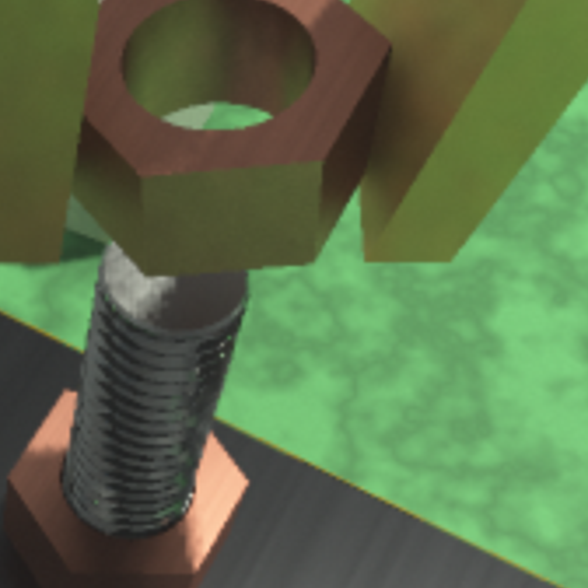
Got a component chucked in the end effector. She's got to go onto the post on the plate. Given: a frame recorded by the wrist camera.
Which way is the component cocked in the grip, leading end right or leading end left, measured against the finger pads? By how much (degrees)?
Right, 7°
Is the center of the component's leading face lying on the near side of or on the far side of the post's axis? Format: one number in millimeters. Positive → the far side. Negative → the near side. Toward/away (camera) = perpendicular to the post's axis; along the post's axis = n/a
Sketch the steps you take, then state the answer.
Leading end at [216, 168], post at [175, 272]
Gap along the axis ≈ 10.7 mm
Pushed straight on, it lands at [193, 262]
Its miss has a component of 13.1 px to the far side
Scale that way ≈ 10.44 px/mm
Offset = 13.1 / 10.44 = 1.3 mm
Answer: +1.3
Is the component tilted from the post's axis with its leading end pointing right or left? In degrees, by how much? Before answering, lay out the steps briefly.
Leading end at [216, 168]
10 mm back along its center line: [217, 61]
If it were straight, that would be at [241, 65]
The difference has a component of 24.0 px left
At about 15.49 px/mm, that's 24.0 / 15.49 = 1.5 mm
Its tail end leans asin(1.5 / 10) = 9° that way, so its leading end points right
Answer: Right, 9°
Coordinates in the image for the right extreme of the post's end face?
[250, 288]
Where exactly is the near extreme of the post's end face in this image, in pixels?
[161, 332]
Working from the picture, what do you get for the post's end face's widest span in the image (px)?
153 px
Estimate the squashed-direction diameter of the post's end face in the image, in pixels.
120 px
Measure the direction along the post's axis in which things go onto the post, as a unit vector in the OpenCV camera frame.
[-0.02, 0.51, 0.86]
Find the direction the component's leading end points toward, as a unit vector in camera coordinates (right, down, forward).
[0.13, 0.54, 0.83]
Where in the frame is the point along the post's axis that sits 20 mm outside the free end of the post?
[219, 84]
